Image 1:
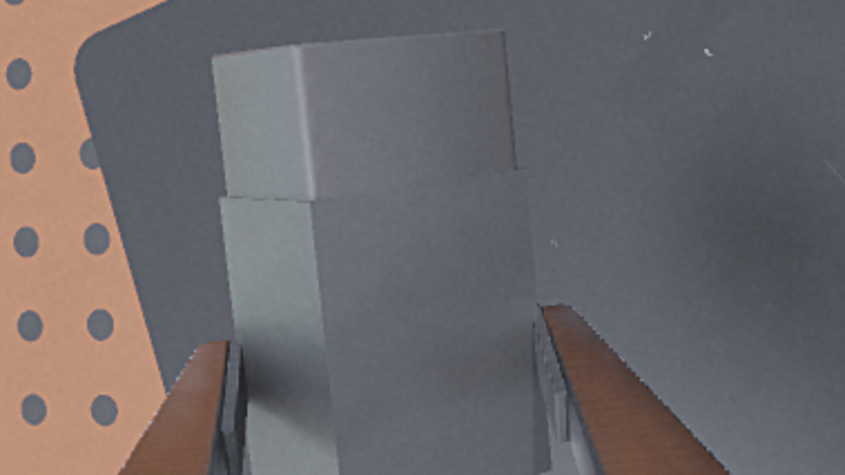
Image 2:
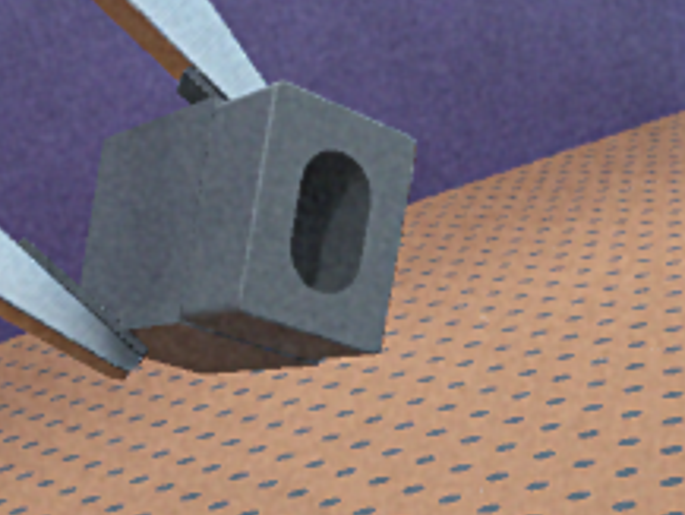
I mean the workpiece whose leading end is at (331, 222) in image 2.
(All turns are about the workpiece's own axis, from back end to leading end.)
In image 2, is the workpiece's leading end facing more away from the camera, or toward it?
Toward
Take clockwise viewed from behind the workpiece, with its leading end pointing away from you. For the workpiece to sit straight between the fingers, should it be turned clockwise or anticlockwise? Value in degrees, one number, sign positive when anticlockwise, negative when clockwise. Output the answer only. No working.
+32
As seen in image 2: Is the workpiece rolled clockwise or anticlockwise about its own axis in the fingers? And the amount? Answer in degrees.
32 deg anticlockwise
